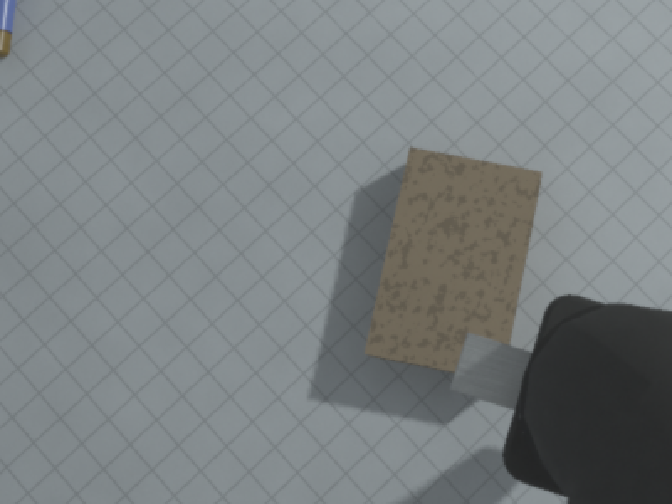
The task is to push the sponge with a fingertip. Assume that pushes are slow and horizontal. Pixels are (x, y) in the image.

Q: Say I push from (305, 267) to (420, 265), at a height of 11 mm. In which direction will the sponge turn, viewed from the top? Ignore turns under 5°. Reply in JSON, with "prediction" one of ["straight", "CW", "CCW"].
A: {"prediction": "straight"}
